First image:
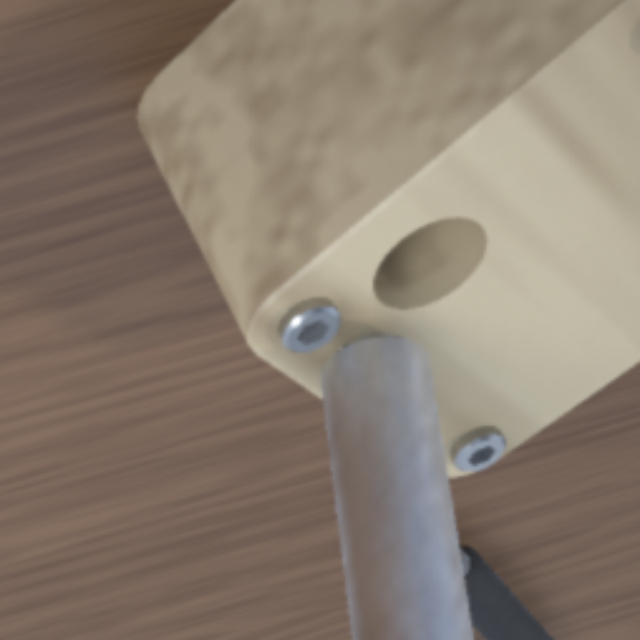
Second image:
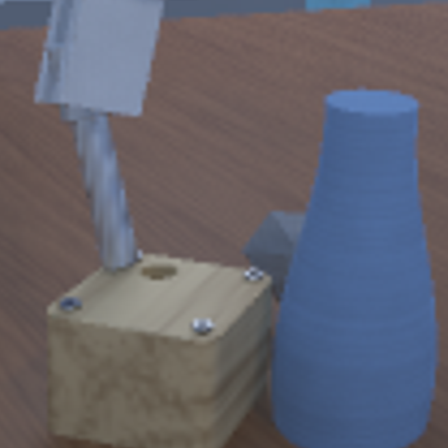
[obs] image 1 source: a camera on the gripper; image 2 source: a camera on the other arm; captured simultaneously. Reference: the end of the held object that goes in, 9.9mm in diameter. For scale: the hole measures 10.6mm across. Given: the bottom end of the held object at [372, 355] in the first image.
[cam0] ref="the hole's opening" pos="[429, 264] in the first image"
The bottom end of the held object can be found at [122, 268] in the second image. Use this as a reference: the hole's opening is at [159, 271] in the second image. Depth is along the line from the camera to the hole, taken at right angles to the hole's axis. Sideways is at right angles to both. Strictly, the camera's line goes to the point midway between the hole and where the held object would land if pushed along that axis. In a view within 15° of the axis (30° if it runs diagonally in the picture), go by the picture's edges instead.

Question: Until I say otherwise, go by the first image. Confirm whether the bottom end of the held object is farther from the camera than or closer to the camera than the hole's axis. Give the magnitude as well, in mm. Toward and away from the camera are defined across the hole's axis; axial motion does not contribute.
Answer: 5.9 mm farther
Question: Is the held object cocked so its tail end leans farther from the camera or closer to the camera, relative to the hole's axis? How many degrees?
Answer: 0 degrees
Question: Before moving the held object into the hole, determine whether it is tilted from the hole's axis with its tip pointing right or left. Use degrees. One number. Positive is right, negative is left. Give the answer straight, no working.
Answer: 16
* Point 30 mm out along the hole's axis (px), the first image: [581, 510]
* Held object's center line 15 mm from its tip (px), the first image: [391, 490]
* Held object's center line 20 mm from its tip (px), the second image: [106, 199]
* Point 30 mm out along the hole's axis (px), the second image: [162, 171]
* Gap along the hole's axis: 1.1 mm
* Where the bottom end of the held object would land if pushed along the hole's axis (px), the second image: [122, 272]
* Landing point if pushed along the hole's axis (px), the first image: [368, 347]
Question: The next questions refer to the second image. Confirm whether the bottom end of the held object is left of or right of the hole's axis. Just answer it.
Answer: Left
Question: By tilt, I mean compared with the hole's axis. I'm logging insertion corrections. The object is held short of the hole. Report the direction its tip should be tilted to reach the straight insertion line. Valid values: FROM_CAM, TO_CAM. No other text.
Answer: FROM_CAM
